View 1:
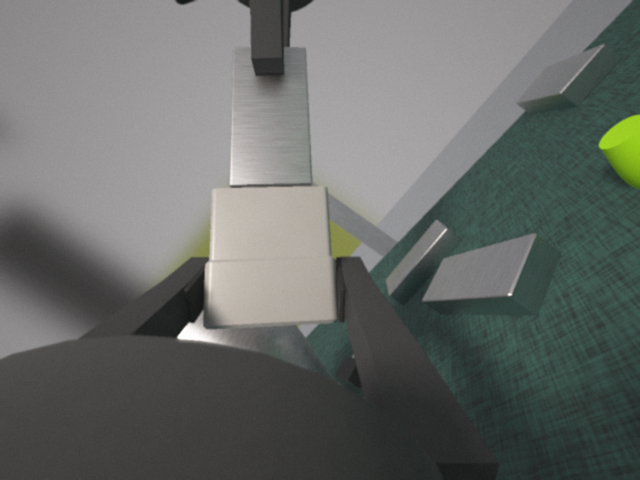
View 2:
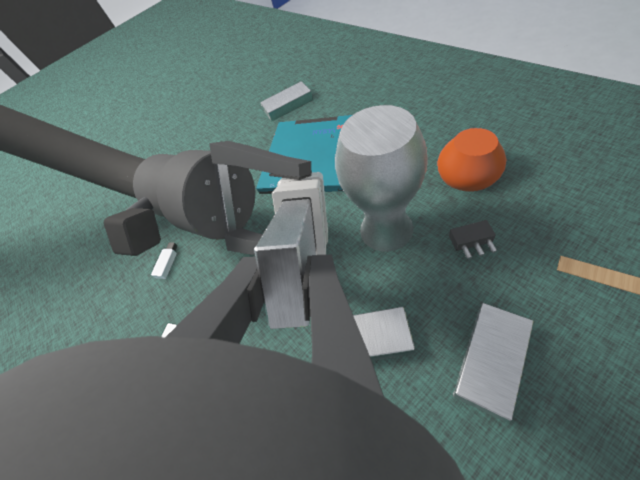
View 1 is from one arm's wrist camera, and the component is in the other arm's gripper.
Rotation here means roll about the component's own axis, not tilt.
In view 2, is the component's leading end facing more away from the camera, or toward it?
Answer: away

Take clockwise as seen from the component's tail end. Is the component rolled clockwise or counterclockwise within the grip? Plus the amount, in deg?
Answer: 3° counterclockwise

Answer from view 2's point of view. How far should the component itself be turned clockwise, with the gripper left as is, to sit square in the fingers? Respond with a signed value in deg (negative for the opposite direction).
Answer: +3
